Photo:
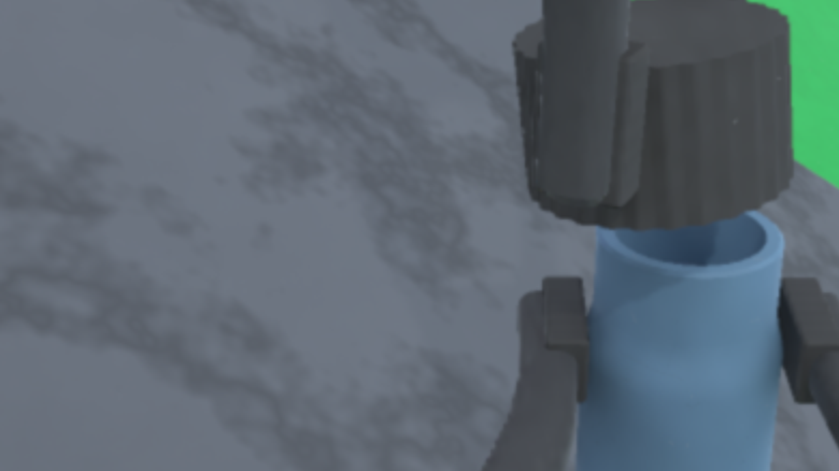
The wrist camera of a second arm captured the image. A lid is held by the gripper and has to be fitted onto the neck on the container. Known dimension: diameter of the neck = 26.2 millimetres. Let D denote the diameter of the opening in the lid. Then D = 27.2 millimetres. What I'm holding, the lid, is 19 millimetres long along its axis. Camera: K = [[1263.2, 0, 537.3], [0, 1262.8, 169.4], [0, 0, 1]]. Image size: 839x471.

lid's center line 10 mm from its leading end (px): (654, 99)
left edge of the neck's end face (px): (600, 223)
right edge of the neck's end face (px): (780, 237)
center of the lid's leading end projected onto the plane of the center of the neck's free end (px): (651, 291)
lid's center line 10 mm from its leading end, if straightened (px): (664, 99)
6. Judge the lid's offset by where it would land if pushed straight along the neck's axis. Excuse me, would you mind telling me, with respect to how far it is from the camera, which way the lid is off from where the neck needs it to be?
Too near the camera
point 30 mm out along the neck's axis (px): (705, 23)
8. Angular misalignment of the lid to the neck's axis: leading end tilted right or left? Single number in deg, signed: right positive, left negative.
7
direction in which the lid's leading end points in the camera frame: [0.10, 0.93, 0.35]
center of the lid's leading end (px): (659, 177)
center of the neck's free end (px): (689, 230)
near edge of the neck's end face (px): (687, 272)
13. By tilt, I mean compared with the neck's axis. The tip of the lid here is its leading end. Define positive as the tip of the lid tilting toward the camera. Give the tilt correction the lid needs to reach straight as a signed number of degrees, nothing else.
-2
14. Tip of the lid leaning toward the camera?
Yes
